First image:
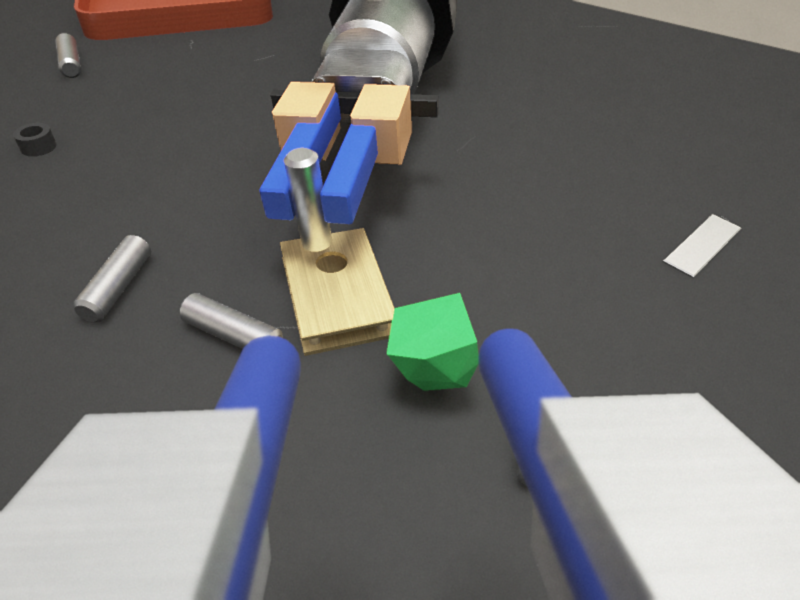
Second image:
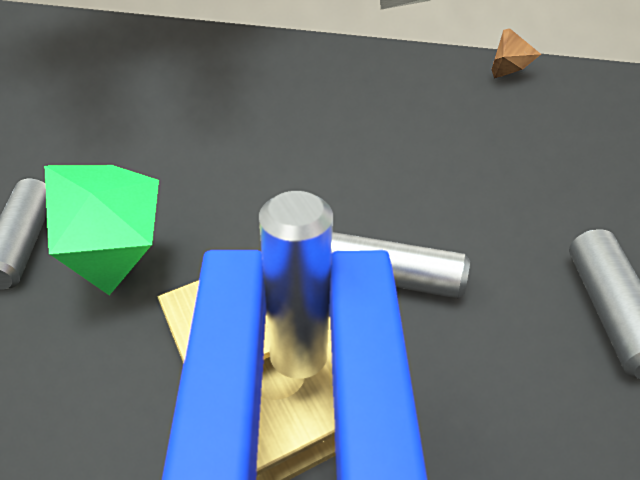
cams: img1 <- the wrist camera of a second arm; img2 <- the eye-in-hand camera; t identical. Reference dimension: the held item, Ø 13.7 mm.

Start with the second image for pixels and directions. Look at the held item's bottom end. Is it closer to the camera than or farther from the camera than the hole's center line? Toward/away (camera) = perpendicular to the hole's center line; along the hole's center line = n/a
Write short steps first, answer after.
The second image: tip at (299, 358), hole at (276, 374)
The first image: tip at (317, 244), hole at (331, 262)
Let g be the gap along the axis, d the offset away from the second image's camera, and s the offset to the right in the second image
s ≈ 6.0 mm
In the second image it looks 2.5 mm out along the axis: 0.56 g + 0.83 d - 0.03 s = 2.5
In the first image it looks 8.3 mm out along the axis: 0.74 g - 0.66 d + 0.1 s = 8.3
Solving: g = 8.3 mm, d = -2.4 mm
Final answer: closer
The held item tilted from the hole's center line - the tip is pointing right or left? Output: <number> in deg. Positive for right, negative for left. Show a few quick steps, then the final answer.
Tip at (299, 358)
30 mm back along its center line: (297, 271)
If it were straight, that would be at (286, 272)
The difference has a component of 10.2 px right
At about 4.93 px/mm, that's 10.2 / 4.93 = 2.1 mm
Its top leans asin(2.1 / 30) = 4° that way, so its tip points left
Final answer: -4
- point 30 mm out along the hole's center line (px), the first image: (326, 209)
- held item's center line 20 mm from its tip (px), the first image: (310, 208)
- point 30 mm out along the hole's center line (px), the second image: (261, 295)
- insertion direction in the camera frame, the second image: [0.06, 0.73, 0.68]
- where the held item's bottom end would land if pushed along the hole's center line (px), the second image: (301, 377)
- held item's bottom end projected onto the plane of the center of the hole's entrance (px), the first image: (319, 258)
